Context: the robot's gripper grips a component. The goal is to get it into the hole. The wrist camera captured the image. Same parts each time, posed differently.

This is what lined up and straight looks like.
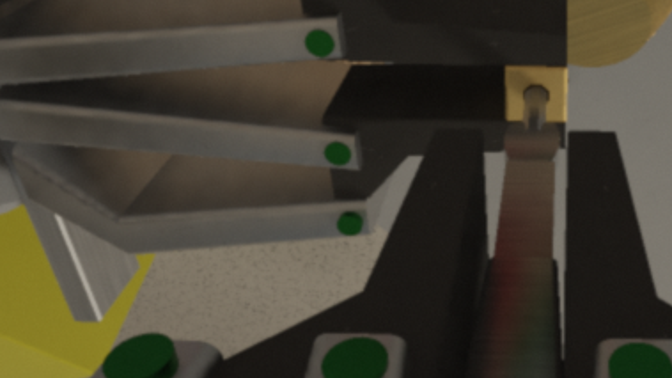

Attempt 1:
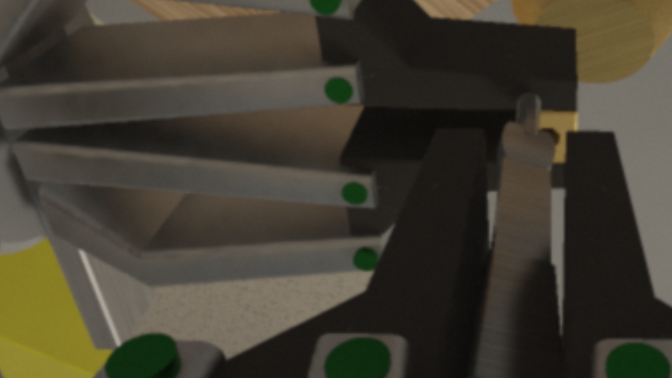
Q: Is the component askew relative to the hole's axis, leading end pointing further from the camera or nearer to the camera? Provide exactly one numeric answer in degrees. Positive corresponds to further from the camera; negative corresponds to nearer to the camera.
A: +2

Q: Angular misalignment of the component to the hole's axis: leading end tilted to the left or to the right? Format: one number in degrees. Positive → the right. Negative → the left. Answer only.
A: -1

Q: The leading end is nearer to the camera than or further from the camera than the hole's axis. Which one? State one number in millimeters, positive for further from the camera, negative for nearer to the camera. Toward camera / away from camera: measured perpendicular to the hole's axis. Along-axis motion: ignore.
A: -6.8
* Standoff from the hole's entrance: 0.2 mm

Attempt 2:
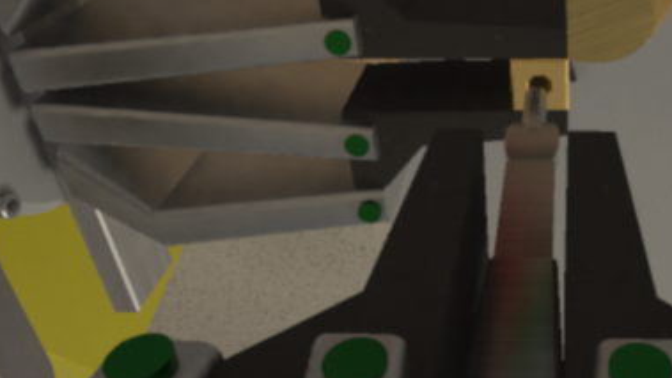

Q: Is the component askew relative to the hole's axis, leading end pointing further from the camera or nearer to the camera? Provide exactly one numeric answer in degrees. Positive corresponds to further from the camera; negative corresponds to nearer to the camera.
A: 0

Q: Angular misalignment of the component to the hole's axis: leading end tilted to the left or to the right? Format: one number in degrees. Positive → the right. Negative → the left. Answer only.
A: 0

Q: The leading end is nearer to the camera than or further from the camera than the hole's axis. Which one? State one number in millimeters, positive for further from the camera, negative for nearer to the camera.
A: -2.5
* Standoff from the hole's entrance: 8.8 mm

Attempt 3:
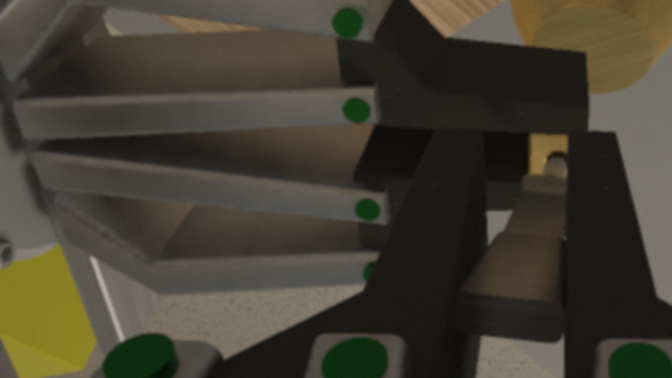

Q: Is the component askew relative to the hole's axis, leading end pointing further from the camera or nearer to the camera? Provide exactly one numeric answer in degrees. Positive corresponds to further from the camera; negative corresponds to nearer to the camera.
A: +21

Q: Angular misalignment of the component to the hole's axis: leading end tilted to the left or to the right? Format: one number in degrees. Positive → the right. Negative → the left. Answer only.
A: +4

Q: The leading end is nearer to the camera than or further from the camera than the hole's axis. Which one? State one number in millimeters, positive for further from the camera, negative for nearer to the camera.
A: -1.2
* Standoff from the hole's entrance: 4.0 mm
